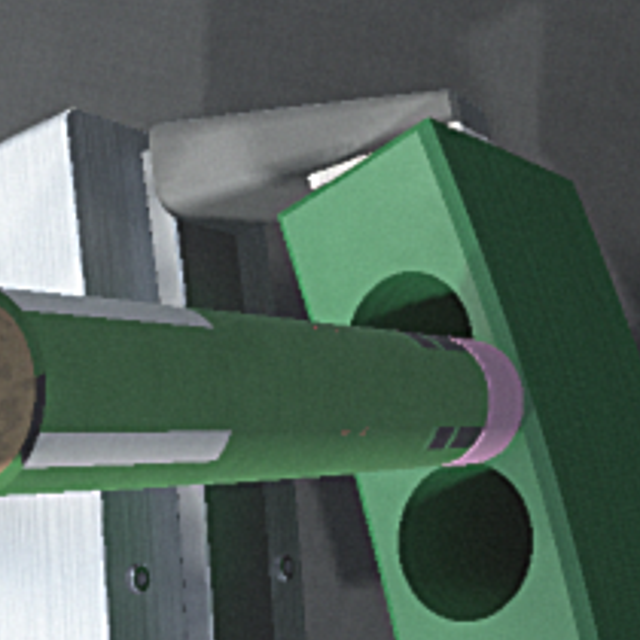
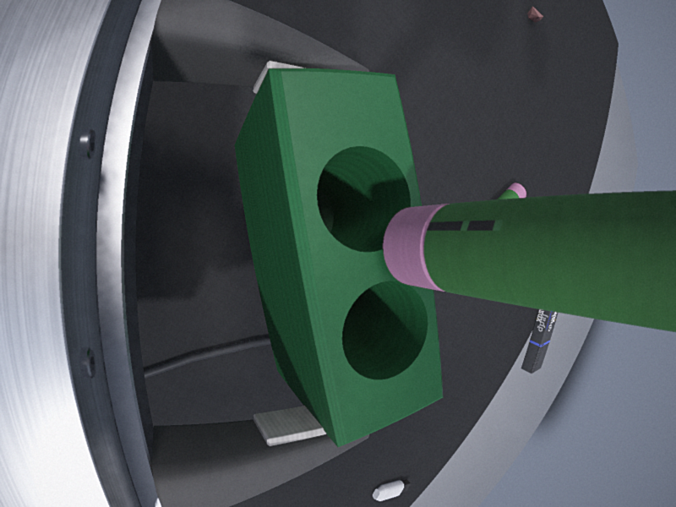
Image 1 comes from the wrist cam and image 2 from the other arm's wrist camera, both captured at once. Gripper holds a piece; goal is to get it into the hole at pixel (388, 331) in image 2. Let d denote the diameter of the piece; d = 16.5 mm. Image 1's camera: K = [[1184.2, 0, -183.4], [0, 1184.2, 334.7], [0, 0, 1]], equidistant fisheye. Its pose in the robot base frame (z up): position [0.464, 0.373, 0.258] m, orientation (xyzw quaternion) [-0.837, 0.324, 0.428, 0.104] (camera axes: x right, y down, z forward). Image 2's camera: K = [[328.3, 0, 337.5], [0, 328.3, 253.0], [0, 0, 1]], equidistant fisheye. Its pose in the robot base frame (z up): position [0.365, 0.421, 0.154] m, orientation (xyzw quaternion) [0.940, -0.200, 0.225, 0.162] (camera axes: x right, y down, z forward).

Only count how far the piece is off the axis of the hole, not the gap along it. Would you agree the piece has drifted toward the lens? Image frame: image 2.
No
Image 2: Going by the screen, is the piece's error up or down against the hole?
The error is up on the screen.
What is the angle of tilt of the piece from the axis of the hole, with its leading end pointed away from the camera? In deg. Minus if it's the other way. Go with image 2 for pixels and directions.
-4
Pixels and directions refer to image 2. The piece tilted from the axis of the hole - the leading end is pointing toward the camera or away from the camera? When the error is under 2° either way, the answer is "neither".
Toward
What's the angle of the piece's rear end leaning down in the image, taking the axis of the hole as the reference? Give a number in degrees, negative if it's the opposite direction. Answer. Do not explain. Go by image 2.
1
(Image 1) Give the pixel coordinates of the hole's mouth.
[463, 541]
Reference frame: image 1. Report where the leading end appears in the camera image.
[471, 401]
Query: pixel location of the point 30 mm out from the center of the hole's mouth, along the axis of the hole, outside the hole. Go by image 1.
[345, 555]
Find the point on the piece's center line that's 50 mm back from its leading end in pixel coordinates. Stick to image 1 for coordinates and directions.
[273, 398]
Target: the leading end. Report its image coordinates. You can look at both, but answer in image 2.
[411, 245]
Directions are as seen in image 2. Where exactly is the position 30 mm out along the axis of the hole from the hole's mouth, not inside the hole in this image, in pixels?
[499, 372]
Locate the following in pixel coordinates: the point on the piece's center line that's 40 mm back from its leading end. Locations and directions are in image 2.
[599, 256]
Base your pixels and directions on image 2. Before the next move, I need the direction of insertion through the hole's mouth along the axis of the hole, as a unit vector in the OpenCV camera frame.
[-0.41, -0.01, 0.91]
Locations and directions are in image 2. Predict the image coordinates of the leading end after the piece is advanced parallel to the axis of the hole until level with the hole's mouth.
[407, 245]
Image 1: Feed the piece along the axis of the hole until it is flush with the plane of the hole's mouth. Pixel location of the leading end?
[476, 402]
